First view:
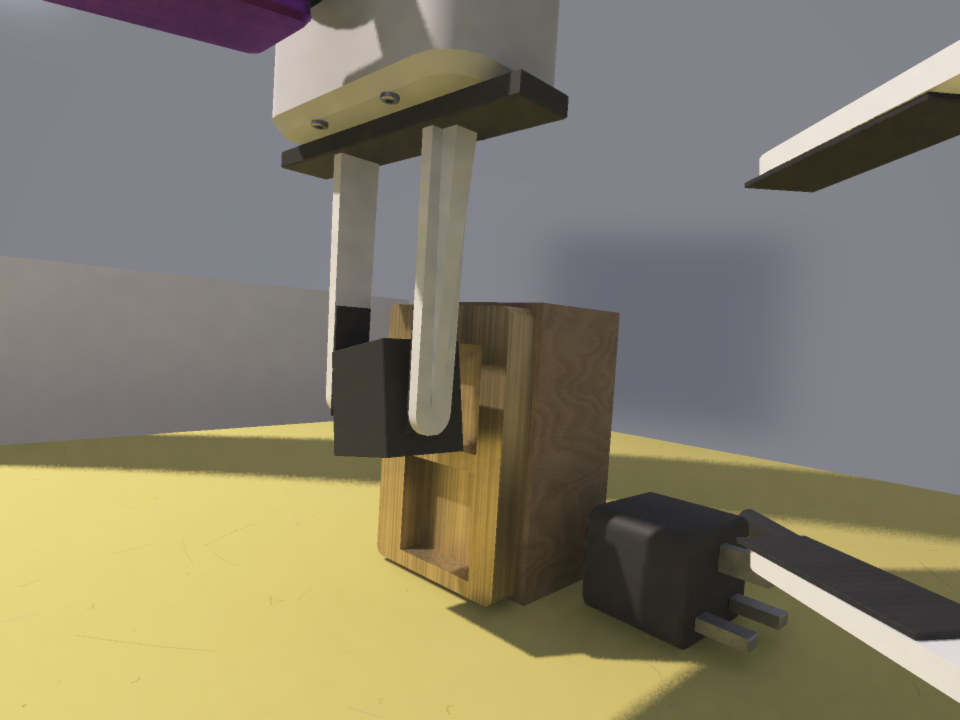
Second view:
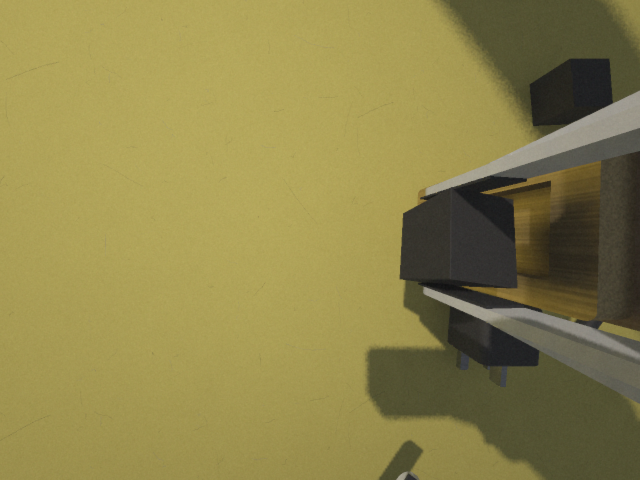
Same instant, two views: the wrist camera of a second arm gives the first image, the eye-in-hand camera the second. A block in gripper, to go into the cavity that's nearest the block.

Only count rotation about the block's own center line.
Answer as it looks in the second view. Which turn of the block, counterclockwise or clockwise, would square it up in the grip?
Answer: clockwise
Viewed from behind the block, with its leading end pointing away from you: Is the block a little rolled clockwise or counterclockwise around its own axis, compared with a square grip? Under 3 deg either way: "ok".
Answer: counterclockwise
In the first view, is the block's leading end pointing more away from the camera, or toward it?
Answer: away
